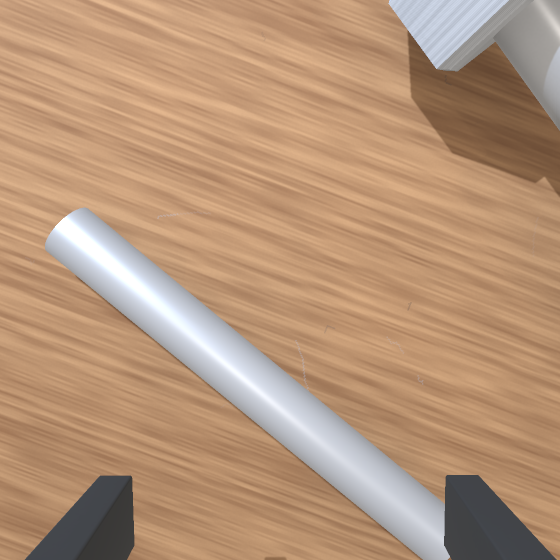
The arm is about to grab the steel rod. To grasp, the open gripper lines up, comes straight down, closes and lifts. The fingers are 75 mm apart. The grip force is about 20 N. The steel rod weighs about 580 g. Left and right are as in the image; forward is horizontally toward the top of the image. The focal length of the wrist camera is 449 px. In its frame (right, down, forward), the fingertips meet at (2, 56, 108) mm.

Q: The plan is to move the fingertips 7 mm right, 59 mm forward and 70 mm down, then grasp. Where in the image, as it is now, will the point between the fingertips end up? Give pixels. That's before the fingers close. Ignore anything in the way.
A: (306, 258)

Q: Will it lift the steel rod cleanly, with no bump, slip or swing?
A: No.
